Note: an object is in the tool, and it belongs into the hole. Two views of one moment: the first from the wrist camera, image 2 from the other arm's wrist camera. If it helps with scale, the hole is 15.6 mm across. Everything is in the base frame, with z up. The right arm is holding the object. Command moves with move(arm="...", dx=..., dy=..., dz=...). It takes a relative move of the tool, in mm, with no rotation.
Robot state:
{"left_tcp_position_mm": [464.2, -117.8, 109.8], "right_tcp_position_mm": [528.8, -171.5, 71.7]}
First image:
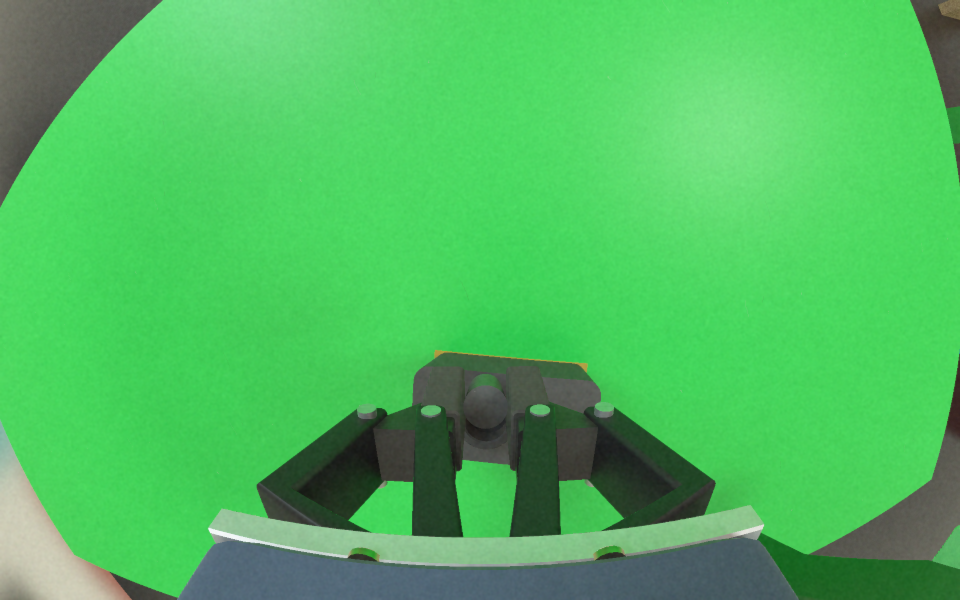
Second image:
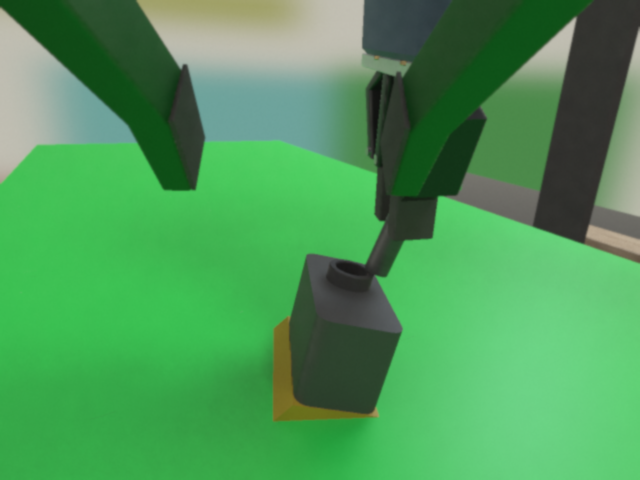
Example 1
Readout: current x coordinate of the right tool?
528.8
